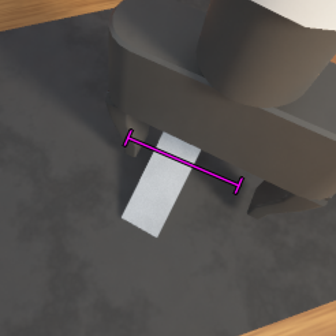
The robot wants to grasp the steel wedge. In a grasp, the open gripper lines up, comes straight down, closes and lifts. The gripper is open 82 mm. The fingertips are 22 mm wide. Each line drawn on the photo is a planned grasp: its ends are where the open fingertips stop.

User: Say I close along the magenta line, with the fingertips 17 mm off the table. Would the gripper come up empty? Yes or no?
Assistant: No
